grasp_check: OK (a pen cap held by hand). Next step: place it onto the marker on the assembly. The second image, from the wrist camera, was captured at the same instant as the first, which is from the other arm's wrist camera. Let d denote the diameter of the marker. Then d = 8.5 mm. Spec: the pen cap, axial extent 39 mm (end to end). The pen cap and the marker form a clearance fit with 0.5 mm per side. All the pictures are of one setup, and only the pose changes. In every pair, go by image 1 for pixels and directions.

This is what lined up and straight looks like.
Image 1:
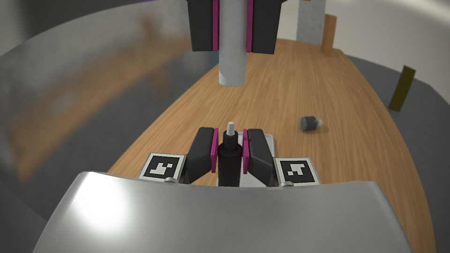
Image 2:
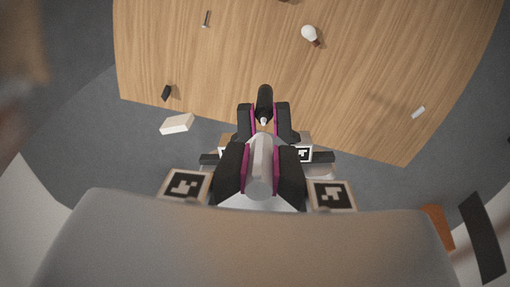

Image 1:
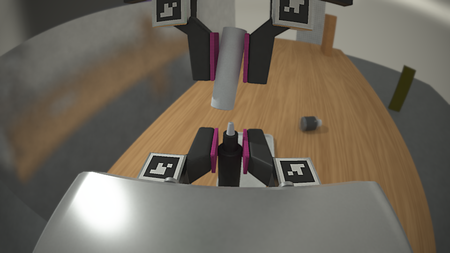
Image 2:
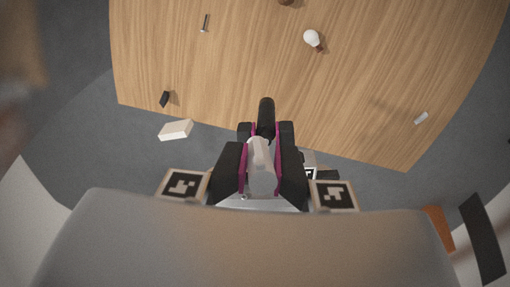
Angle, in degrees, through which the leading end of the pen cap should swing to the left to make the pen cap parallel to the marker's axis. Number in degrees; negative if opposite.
-8
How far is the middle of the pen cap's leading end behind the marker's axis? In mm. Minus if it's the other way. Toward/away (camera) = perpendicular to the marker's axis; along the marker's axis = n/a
+5.5
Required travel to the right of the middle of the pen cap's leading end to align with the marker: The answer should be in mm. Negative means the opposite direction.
+4.4
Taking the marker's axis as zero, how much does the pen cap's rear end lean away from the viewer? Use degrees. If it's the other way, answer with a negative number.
+10

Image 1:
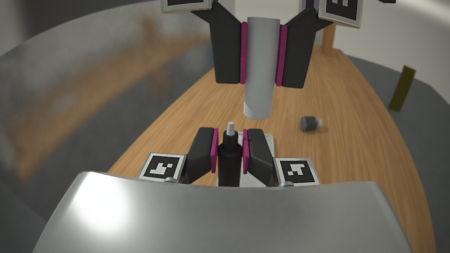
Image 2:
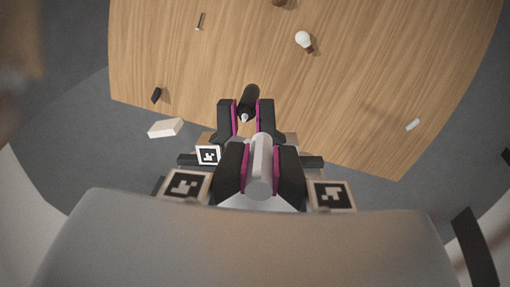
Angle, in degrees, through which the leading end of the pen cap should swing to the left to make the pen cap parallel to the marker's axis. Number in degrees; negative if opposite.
0
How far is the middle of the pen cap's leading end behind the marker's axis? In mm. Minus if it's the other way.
-7.4
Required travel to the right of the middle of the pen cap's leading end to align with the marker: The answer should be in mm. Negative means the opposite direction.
-11.5
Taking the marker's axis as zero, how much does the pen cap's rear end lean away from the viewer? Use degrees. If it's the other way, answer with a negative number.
-4

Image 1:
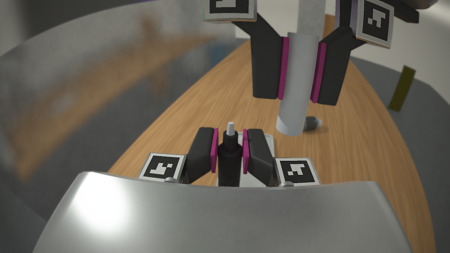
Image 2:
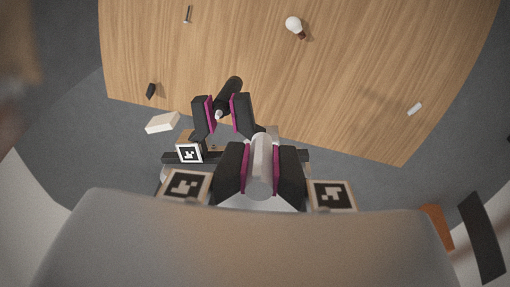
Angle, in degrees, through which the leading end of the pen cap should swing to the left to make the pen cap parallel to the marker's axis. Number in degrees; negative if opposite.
0
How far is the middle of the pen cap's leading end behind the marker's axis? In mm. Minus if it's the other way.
-8.7
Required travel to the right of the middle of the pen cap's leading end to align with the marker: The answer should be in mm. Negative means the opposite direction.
-26.6
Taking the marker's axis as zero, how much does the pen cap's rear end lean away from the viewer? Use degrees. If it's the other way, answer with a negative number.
0

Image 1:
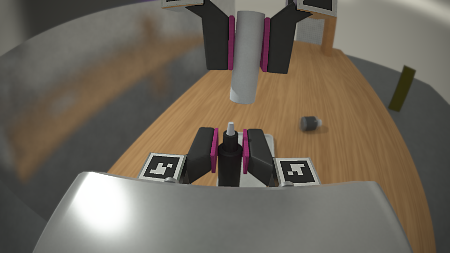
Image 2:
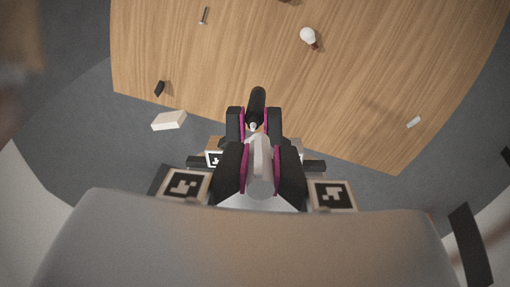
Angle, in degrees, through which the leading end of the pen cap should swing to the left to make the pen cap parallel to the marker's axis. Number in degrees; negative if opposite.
-3
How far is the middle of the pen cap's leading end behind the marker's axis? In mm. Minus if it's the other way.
-0.3
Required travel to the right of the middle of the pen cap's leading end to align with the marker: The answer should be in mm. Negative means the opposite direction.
-4.8
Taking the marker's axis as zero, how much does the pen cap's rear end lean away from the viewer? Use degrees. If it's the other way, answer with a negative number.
+2
